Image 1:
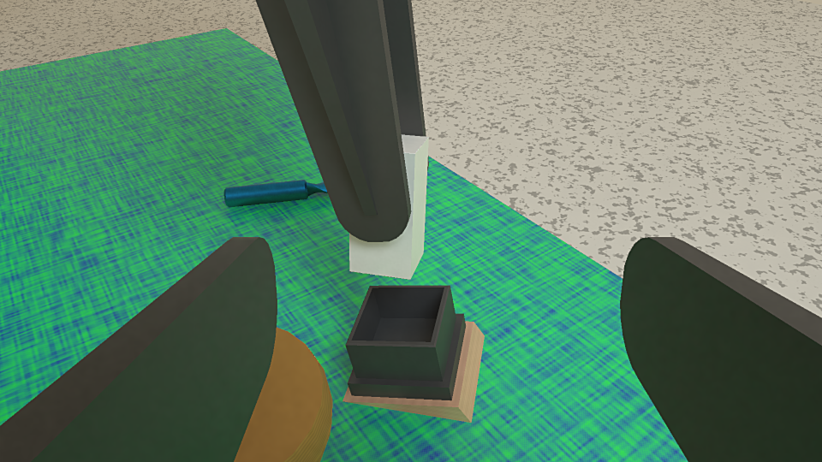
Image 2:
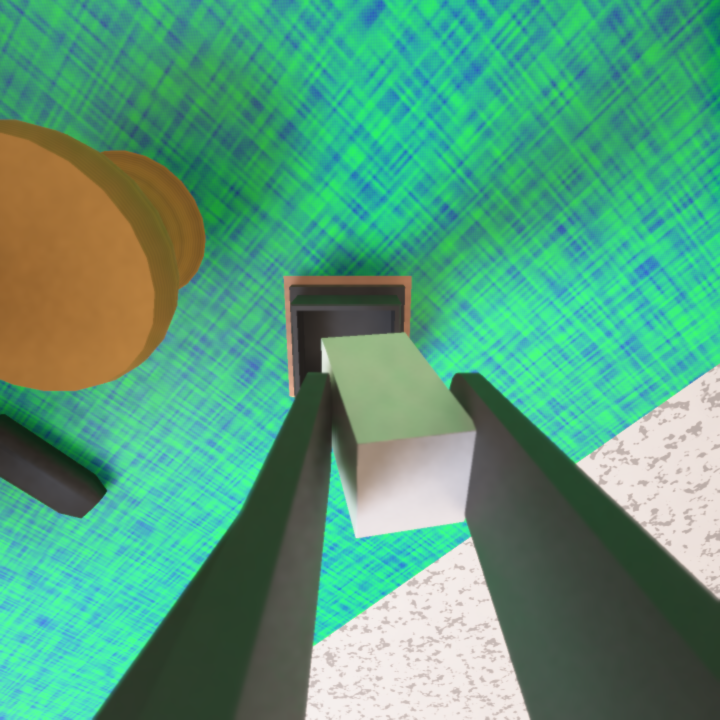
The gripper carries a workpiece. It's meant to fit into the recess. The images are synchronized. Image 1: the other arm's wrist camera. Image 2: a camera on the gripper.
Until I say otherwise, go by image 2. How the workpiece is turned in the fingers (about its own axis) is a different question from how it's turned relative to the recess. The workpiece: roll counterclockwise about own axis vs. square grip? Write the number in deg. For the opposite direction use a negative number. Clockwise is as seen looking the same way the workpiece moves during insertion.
-1.0
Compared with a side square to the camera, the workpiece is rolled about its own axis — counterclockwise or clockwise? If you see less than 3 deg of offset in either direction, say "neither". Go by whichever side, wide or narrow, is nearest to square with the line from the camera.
Clockwise
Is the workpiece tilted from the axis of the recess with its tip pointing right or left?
Left
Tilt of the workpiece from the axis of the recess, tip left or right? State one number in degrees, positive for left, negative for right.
12.4
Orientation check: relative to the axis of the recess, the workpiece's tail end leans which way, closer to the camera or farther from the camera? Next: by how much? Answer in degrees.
9.3 deg farther
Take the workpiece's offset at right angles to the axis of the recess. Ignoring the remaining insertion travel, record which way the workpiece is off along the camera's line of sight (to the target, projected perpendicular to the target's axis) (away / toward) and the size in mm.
Toward, 1 mm
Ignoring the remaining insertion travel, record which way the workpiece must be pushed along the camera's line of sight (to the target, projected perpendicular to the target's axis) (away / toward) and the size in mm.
Away, 1 mm
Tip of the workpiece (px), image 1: (387, 262)
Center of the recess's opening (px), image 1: (399, 312)
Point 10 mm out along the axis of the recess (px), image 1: (392, 284)
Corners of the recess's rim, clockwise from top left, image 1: (372, 287), (444, 287), (430, 342), (351, 340)
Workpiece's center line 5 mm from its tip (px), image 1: (388, 245)
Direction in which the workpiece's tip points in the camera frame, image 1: [-0.03, 0.92, 0.40]
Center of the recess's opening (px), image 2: (346, 357)
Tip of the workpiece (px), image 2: (363, 372)
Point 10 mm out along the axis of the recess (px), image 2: (344, 371)
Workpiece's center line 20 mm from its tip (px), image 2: (390, 431)
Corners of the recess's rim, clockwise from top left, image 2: (296, 310), (395, 310), (392, 402), (300, 402)
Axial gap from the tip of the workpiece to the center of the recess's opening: 15 mm
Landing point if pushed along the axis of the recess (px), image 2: (362, 352)
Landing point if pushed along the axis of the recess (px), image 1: (398, 303)
